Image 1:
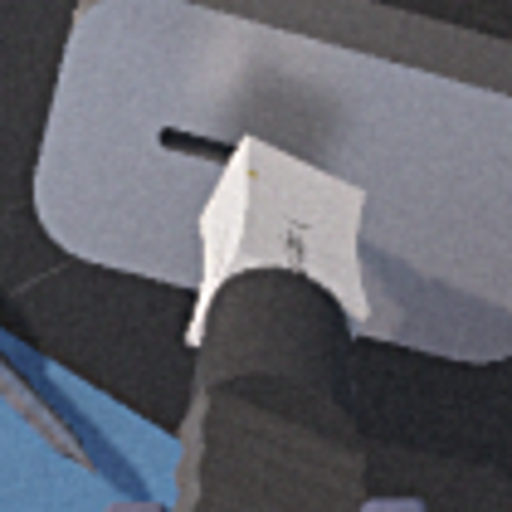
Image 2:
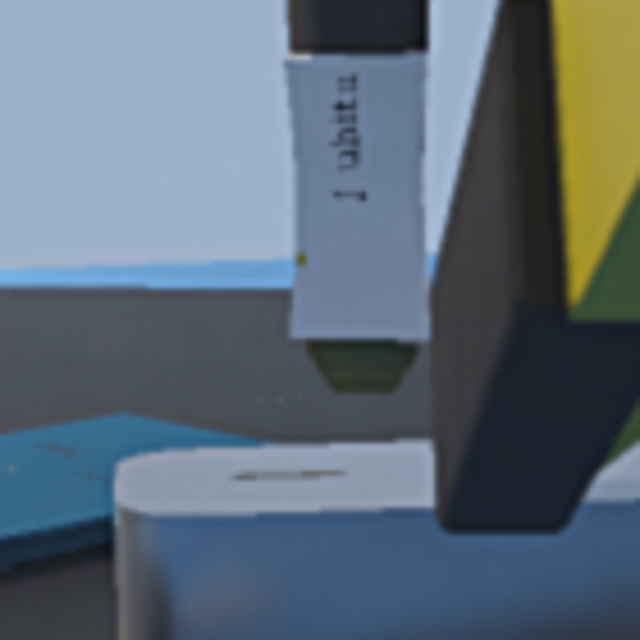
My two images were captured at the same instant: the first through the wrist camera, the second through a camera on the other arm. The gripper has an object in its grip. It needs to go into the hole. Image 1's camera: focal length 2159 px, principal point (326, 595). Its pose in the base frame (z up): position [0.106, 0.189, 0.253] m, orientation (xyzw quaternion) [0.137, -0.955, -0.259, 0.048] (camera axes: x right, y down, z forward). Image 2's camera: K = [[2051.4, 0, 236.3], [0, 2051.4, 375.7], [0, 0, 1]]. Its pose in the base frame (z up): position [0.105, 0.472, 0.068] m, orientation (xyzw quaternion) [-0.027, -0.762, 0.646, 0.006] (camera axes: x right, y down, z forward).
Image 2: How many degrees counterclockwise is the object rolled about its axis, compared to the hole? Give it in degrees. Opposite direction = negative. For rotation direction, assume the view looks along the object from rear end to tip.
-10.7
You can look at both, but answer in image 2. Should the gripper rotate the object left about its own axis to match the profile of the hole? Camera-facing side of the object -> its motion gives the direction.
no
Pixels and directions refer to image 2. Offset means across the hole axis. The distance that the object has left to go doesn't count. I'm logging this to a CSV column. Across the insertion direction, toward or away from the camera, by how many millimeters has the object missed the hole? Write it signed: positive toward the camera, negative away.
-2.3
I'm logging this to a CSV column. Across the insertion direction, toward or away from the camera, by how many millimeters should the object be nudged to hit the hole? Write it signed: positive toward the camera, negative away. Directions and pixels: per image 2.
2.3
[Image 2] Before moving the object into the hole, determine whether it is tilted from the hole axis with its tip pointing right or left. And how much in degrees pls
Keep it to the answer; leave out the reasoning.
0.0°
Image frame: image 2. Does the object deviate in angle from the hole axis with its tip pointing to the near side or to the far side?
far side
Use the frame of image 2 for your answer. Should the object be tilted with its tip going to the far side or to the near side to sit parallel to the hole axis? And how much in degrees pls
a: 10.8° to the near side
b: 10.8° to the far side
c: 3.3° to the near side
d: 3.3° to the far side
c
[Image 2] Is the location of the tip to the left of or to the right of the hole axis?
right
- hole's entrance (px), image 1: (210, 150)
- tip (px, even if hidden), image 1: (283, 180)
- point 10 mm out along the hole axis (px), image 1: (207, 181)
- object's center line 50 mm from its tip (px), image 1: (274, 404)
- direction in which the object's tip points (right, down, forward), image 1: [0.00, -0.55, 0.83]
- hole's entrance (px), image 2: (289, 475)
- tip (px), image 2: (363, 392)
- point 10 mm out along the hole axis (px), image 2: (287, 378)
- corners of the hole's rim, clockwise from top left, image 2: (231, 474), (344, 470), (347, 475), (232, 479)
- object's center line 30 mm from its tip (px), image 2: (359, 99)
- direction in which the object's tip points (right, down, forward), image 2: [0.03, 0.98, 0.22]
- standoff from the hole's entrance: 8.0 mm
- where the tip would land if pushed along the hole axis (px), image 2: (364, 469)
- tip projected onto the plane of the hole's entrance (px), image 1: (283, 156)
